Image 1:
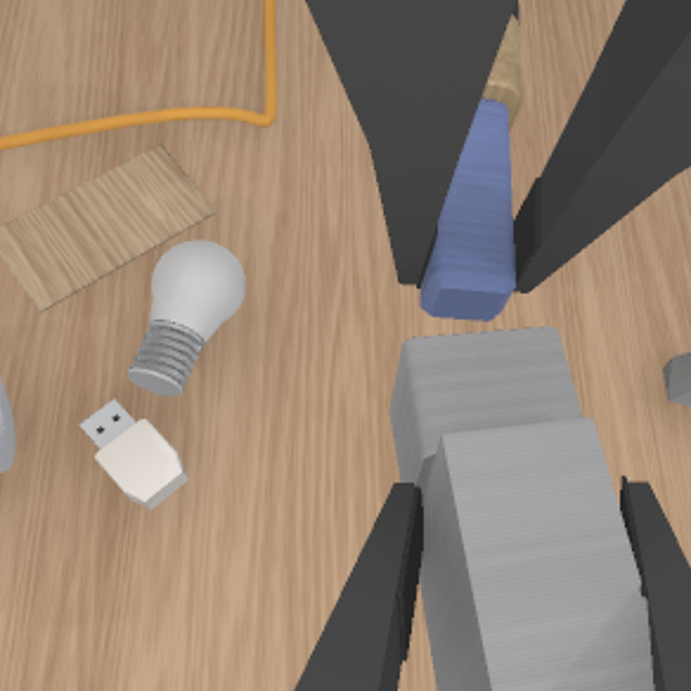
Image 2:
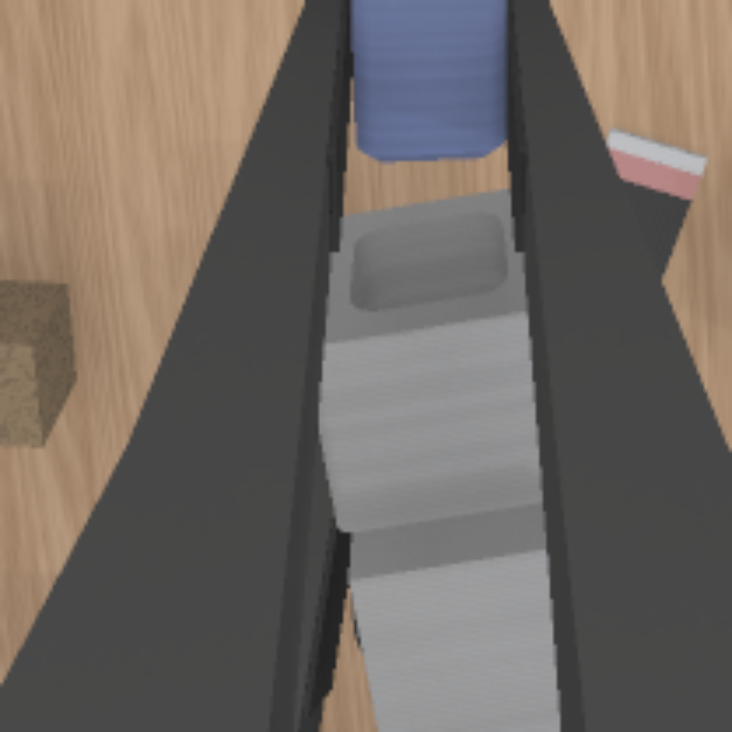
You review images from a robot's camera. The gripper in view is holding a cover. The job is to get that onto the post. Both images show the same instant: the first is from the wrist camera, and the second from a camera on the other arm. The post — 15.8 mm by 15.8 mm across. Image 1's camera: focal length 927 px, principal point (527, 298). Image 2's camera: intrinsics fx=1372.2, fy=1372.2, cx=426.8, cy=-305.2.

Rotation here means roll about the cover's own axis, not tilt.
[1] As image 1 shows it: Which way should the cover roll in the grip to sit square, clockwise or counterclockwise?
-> counterclockwise
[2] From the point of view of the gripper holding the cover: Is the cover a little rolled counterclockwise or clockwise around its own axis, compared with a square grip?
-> clockwise
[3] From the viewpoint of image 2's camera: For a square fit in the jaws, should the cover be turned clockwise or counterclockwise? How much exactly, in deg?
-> 12° clockwise
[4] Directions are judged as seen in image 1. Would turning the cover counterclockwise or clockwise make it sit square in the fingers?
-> counterclockwise
